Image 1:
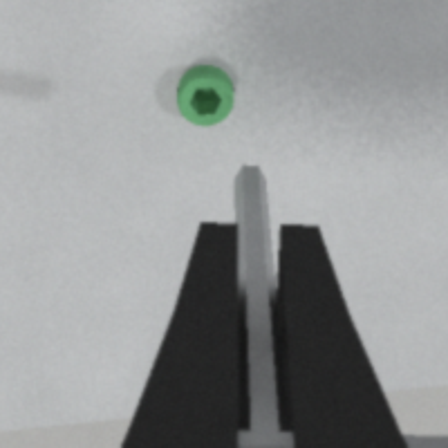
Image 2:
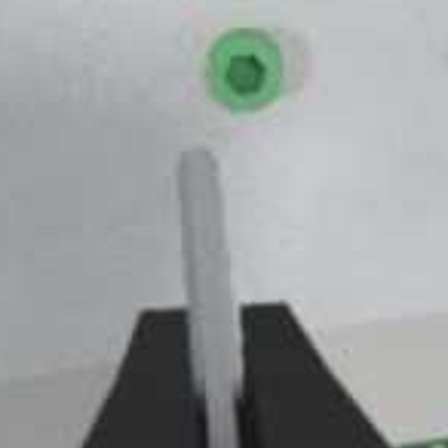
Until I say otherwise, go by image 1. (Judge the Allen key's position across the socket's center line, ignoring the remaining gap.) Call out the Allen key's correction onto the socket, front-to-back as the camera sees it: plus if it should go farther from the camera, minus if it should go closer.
+0.9 mm

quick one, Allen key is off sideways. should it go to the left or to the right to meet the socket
to the left

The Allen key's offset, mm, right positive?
5.4 mm

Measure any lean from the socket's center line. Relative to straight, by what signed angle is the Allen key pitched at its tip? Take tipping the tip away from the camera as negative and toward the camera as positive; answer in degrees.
-11°

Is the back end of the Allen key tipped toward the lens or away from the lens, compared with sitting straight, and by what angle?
Toward the lens, 11°
